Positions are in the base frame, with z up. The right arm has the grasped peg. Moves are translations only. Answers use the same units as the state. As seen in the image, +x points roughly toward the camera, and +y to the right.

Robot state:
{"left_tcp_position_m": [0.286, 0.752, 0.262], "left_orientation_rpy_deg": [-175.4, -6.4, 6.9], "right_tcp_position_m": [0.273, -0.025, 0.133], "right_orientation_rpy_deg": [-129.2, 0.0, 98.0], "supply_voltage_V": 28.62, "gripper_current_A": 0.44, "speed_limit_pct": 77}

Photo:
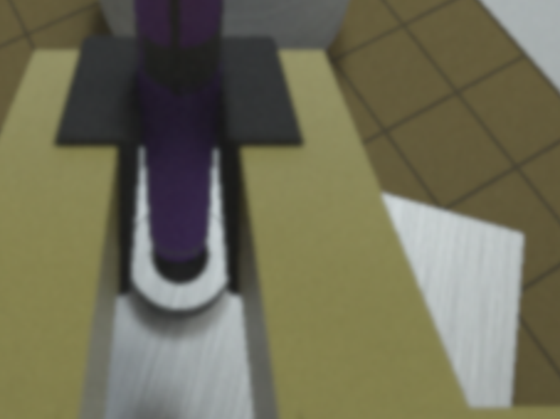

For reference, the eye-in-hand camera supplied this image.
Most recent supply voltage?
28.62 V
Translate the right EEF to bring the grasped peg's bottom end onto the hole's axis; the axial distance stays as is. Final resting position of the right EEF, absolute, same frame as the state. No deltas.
[0.269, -0.025, 0.133]
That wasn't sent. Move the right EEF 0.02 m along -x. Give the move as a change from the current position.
[-0.020, 0.000, 0.000]
